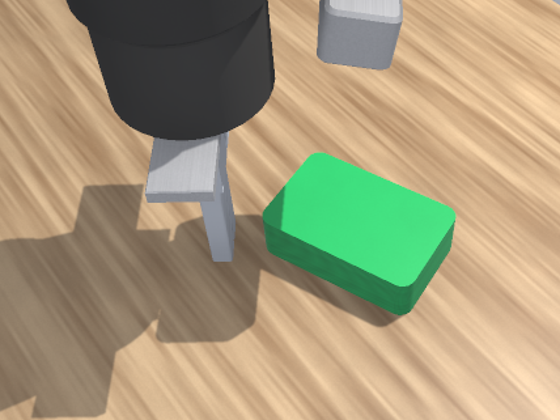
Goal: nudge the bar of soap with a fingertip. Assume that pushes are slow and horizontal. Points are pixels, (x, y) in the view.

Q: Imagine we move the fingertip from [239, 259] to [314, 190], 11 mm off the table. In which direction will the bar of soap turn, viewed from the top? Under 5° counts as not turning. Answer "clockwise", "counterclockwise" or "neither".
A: clockwise
